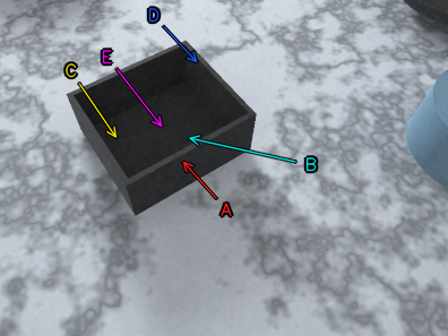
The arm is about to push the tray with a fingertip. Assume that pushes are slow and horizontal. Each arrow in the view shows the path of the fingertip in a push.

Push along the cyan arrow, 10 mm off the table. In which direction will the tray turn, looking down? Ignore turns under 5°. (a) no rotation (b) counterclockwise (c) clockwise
b
